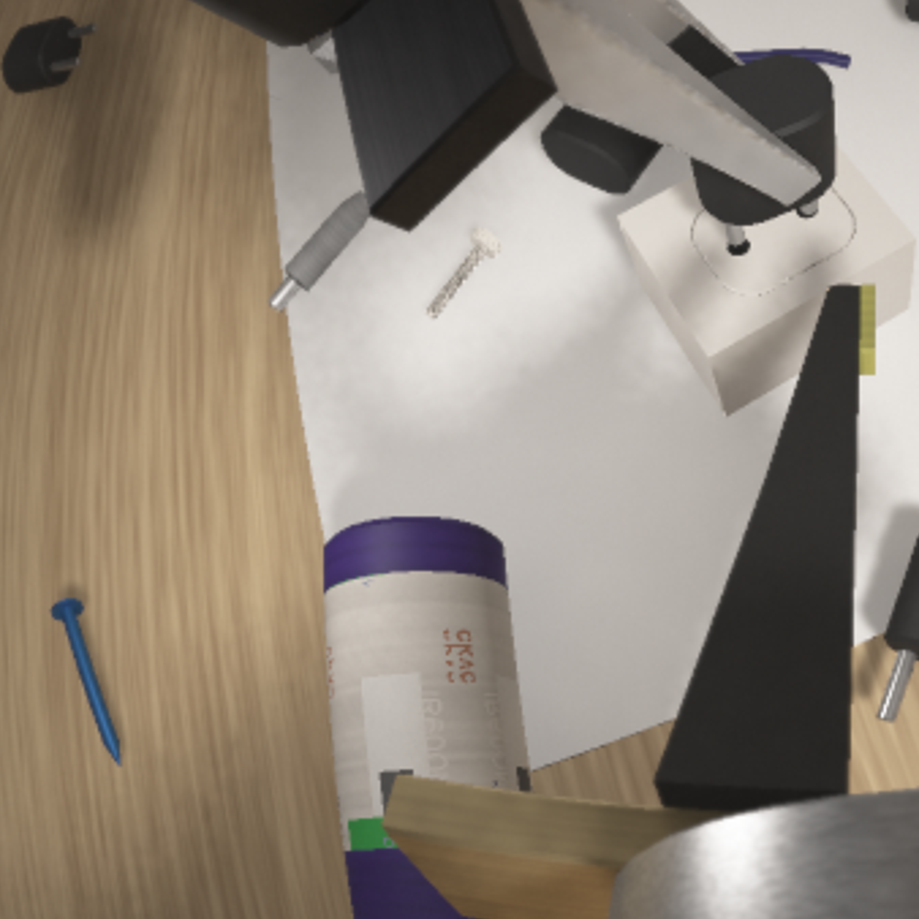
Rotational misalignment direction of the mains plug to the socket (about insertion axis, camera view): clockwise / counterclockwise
clockwise
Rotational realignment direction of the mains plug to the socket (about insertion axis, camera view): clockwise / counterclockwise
counterclockwise
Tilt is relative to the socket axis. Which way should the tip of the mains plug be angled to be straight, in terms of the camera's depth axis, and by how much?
Away from the camera, 2°
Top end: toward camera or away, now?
away
